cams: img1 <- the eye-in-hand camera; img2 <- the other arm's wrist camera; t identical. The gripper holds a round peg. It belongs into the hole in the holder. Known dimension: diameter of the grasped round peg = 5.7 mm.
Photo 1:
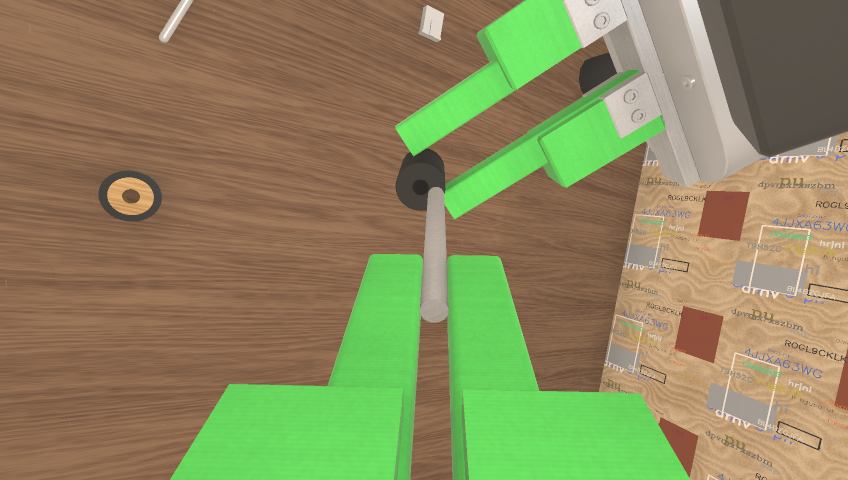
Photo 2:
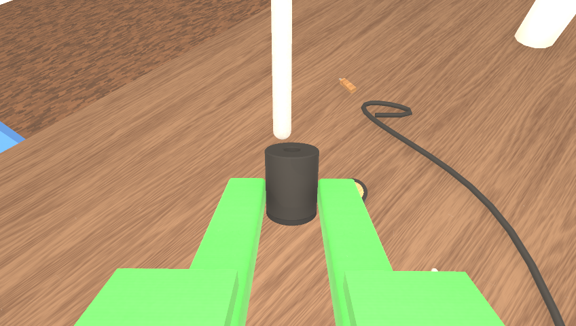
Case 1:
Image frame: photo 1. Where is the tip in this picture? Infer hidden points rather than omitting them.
[436, 192]
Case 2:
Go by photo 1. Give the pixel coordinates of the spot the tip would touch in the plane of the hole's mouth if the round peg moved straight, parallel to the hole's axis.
[436, 188]
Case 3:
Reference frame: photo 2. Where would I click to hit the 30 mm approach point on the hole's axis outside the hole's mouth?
[292, 54]
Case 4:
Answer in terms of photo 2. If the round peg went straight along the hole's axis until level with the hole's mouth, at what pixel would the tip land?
[282, 153]
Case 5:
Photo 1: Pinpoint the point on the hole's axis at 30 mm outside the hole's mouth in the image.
[416, 219]
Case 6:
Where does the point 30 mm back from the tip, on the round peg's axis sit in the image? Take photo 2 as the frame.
[281, 35]
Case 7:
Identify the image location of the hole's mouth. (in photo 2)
[291, 149]
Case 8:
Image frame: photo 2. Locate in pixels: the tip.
[282, 139]
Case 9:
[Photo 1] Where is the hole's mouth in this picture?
[420, 187]
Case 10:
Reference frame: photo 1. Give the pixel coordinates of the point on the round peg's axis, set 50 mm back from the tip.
[435, 259]
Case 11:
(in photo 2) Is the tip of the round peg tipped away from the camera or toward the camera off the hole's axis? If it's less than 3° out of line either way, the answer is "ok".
ok
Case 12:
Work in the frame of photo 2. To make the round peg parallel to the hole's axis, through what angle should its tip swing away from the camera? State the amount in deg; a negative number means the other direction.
0
